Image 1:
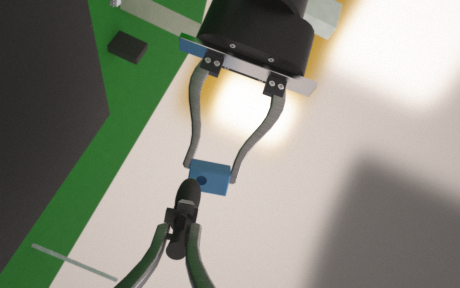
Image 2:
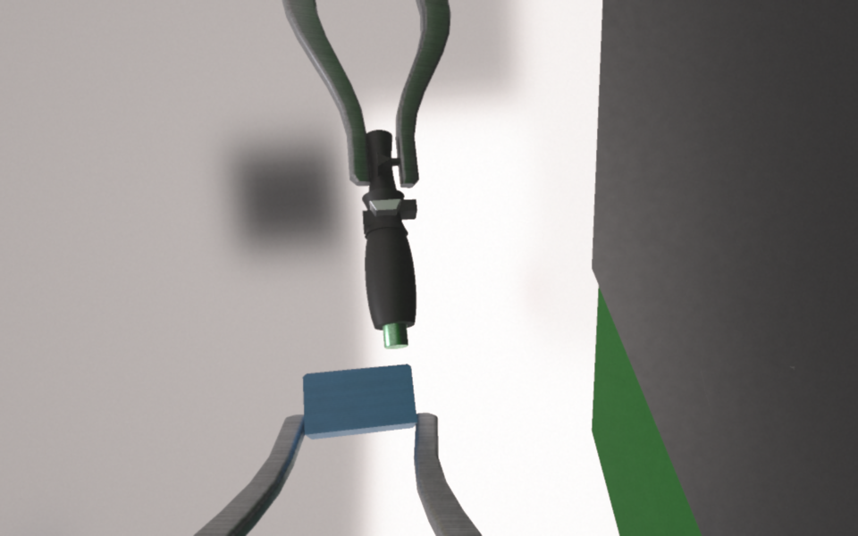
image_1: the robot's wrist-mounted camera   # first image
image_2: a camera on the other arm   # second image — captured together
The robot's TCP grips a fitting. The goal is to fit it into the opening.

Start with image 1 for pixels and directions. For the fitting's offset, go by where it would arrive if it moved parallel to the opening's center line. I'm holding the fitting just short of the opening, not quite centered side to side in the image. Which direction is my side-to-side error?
Leftward.
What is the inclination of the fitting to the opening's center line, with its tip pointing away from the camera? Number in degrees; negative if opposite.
+2
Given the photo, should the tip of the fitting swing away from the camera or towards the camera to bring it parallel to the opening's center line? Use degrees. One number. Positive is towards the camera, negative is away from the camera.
+2
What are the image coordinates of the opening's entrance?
(201, 180)
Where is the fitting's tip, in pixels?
(191, 182)
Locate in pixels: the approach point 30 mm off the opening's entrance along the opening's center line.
(198, 204)
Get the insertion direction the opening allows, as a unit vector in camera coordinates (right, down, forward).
[-0.01, -0.36, 0.93]
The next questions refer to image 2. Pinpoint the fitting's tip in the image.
(396, 347)
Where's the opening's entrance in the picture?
(375, 371)
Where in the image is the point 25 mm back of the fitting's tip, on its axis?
(389, 266)
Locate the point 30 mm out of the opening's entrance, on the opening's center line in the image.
(367, 274)
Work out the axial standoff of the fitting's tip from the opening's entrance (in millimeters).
6.3
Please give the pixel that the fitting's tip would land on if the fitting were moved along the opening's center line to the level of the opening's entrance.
(398, 368)
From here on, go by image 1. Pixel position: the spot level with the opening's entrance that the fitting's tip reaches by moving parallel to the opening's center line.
(192, 177)
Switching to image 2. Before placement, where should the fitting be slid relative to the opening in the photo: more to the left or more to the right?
It should be slid more to the left.
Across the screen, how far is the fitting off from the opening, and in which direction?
6.6 mm to the right
